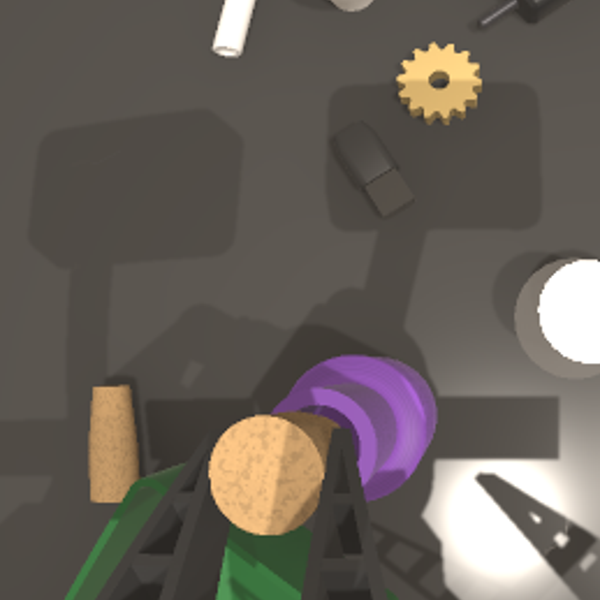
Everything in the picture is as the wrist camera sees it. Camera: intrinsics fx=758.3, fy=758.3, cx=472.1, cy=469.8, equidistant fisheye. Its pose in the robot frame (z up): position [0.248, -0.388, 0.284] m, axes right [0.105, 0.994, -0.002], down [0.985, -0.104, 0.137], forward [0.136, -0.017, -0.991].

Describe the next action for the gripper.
It's lined up and straight, so push it straight in.

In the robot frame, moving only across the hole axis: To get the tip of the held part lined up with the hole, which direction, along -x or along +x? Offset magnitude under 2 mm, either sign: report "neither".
neither

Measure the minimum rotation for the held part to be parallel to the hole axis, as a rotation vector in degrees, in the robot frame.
[0, 0, 0]

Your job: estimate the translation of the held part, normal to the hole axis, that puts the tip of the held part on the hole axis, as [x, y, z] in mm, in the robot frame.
[0.1, 0.0, 0.0]

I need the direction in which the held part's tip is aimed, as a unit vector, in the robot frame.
[0.00, 0.00, -1.00]

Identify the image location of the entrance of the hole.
(317, 447)

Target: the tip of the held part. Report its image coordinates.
(316, 448)

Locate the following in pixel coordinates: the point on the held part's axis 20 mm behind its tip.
(294, 460)

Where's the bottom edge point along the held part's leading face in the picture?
(317, 480)

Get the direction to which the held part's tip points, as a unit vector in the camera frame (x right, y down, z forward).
[0.00, -0.14, 0.99]

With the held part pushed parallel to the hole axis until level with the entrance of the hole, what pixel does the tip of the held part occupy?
(317, 447)

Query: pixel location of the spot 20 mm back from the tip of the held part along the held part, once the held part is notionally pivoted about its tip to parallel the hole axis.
(294, 460)
